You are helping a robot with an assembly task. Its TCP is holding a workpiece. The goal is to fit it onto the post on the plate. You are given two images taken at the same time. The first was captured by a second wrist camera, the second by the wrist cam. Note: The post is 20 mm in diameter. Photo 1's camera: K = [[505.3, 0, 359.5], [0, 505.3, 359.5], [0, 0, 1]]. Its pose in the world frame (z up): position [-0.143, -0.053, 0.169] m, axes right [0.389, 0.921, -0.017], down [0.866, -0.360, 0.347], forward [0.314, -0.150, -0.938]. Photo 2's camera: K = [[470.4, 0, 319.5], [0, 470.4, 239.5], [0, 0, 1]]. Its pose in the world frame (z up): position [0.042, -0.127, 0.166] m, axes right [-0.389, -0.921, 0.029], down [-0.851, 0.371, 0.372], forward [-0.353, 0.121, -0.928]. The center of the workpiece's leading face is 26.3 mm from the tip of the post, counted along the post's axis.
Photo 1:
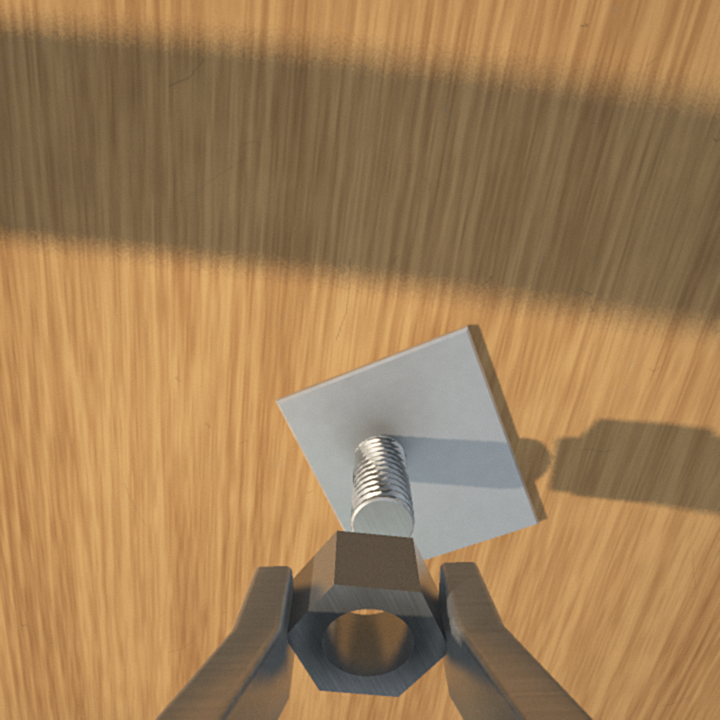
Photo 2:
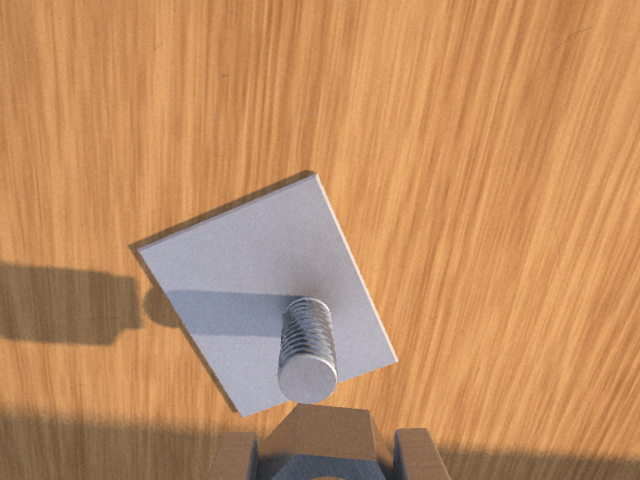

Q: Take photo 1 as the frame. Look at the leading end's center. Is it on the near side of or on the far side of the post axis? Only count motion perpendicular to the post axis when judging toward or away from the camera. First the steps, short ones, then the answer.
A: Photo 1: leading end at (366, 584), post at (382, 525)
Photo 2: leading end at (325, 452), post at (307, 381)
Let g be the gap along the axis, d the offset away from photo 1's camera, and s the offset to the right in photo 1
s ≈ -4.7 mm
In photo 1 it looks 14.0 mm out along the axis: 0.62 g + 0.78 d + 0.02 s = 14.0
In photo 2 it looks 18.6 mm out along the axis: 0.62 g - 0.78 d + 0.02 s = 18.6
Solving: g = 26.4 mm, d = -2.9 mm
=> Near side
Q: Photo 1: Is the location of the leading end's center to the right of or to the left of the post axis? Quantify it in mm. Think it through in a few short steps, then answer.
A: Leading end at (366, 584), post at (382, 525)
Gap along the axis ≈ 26.3 mm
Pushed straight on, it lands at (366, 517)
Its miss has a component of 15.6 px left
Scale that way ≈ 3.31 px/mm
Offset = 15.6 / 3.31 = 4.7 mm
=> Left, 4.7 mm
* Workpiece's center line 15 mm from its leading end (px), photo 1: (367, 636)
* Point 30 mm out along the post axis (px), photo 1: (385, 605)
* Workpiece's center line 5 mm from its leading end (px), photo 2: (326, 467)
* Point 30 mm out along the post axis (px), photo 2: (308, 456)
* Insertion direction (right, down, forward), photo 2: [-0.03, -0.37, 0.93]
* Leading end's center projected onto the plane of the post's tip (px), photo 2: (322, 388)
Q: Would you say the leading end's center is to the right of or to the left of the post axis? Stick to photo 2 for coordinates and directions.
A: Right
